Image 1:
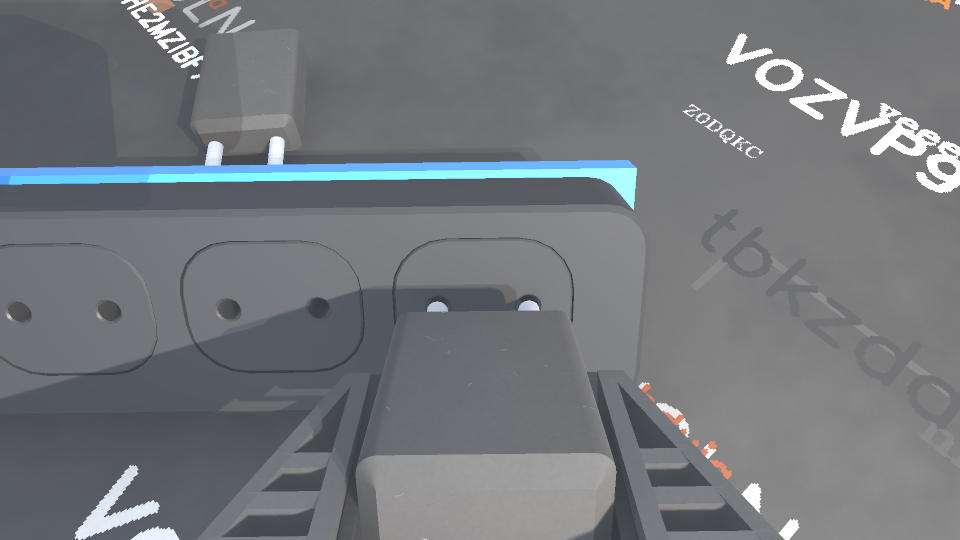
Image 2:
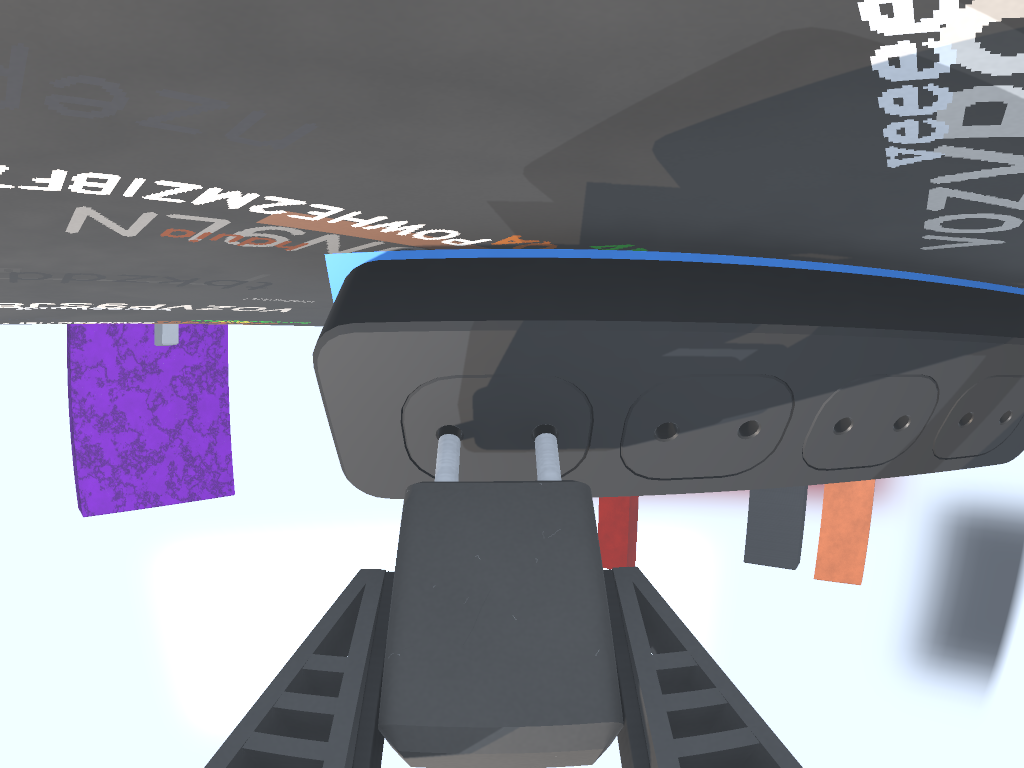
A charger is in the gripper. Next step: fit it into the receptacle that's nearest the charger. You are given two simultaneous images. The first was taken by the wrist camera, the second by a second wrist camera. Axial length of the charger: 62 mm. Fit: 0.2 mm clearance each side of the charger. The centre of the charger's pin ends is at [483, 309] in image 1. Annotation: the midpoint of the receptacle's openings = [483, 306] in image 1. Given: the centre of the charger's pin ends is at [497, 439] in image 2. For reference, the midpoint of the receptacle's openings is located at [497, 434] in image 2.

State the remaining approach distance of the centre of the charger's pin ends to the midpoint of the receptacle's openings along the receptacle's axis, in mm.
1 mm
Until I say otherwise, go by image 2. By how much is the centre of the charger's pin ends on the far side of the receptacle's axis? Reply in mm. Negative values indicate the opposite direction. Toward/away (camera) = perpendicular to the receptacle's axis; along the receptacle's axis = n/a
0
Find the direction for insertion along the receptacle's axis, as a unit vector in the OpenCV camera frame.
[-0.02, -0.64, 0.77]
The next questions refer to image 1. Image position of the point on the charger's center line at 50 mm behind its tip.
[485, 463]
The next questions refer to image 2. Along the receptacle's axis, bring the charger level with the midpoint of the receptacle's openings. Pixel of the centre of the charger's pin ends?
[497, 434]
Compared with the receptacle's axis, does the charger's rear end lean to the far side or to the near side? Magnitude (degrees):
0°
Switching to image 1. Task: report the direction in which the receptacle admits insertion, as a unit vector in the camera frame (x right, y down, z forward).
[0.00, -0.36, 0.93]
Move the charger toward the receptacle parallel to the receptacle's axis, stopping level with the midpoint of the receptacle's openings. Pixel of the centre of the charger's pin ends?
[483, 306]
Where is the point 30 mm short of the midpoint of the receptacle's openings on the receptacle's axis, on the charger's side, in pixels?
[484, 381]
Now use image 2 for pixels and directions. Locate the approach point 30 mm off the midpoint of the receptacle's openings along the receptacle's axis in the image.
[498, 563]
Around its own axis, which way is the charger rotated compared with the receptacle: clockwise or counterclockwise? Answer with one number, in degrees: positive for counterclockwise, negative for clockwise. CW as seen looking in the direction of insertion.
0
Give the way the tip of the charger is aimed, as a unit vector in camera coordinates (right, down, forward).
[-0.02, -0.64, 0.77]
